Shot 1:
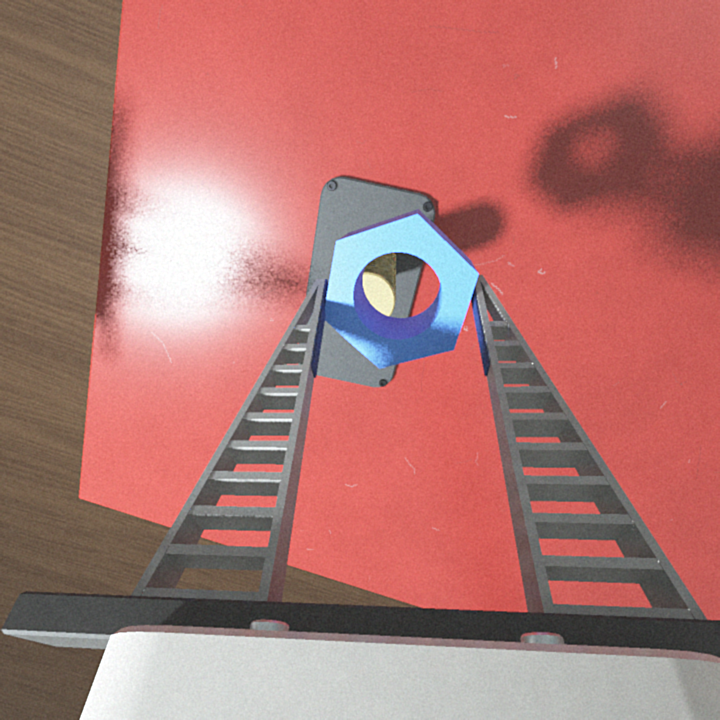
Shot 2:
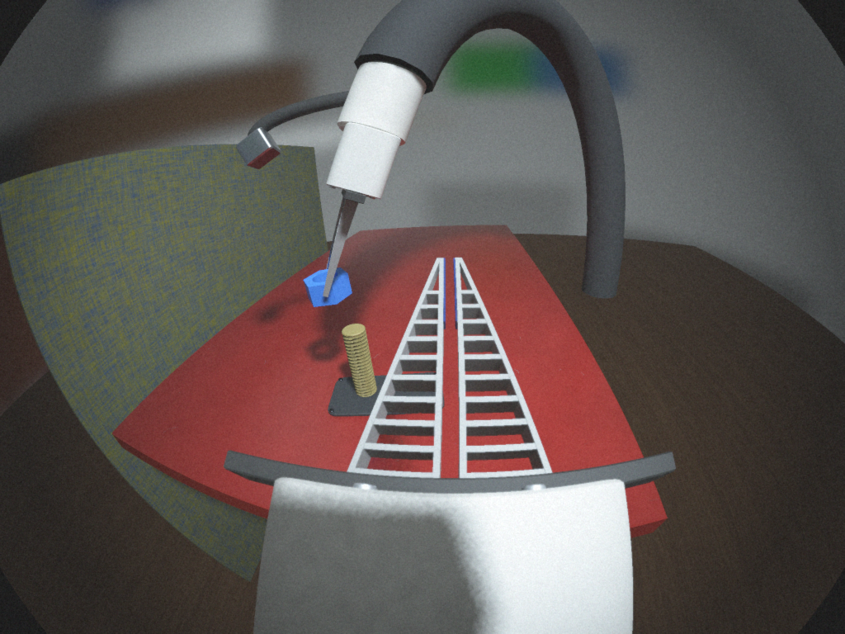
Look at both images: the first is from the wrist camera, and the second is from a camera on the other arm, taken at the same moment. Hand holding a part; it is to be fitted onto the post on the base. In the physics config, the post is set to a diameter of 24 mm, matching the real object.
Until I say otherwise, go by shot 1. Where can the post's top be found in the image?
x=366, y=301

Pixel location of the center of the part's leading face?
x=401, y=281

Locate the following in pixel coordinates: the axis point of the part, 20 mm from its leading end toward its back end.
x=397, y=297

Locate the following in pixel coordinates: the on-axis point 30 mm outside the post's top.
x=361, y=327

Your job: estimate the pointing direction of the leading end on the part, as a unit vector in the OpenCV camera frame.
[0.14, -0.39, 0.91]

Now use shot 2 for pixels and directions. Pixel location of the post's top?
x=353, y=329

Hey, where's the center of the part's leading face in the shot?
x=329, y=296

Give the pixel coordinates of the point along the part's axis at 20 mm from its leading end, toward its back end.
x=325, y=277

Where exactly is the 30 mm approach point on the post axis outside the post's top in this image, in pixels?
x=347, y=300

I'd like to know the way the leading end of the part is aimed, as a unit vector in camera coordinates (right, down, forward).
[0.10, 0.85, 0.51]

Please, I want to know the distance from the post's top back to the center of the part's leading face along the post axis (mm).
32.1 mm

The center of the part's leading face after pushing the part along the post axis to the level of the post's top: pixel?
x=336, y=325

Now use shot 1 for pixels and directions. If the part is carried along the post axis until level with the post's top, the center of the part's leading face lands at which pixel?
x=400, y=259

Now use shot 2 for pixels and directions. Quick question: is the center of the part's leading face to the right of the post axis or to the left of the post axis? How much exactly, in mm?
left, 15.9 mm

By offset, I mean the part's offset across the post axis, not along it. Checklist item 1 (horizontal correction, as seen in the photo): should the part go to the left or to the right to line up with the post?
Right

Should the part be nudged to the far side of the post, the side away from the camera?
No

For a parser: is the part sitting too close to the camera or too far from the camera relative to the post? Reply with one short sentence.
It is too far from the camera.

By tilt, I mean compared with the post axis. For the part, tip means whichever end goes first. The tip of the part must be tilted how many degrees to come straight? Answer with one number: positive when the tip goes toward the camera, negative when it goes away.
+3°

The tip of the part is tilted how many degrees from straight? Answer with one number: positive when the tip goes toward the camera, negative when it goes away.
-3°

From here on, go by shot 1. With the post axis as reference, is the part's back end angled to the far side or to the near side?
near side
